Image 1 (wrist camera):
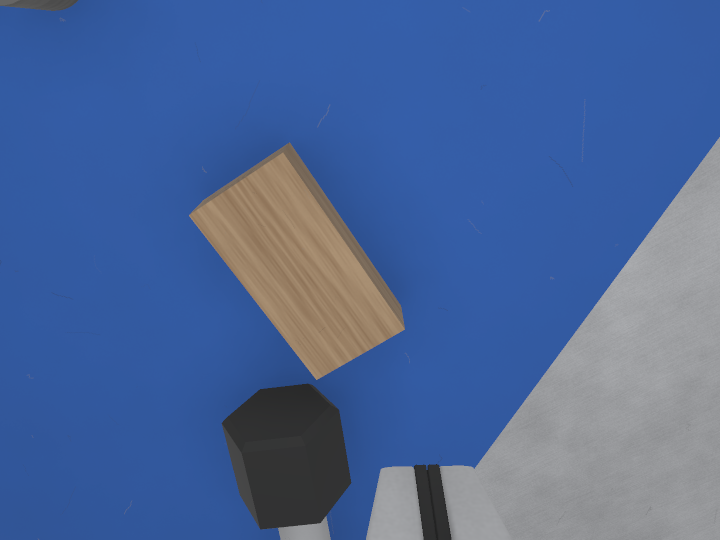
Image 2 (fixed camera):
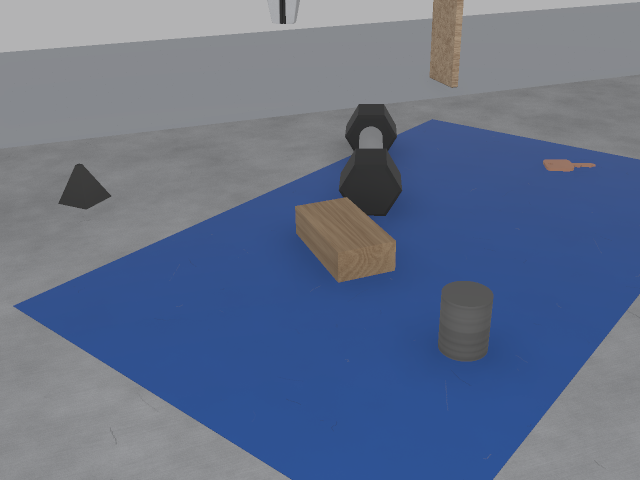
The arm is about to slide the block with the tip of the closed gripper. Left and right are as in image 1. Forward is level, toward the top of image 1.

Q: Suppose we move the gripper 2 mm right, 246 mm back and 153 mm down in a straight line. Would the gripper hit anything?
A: Yes.
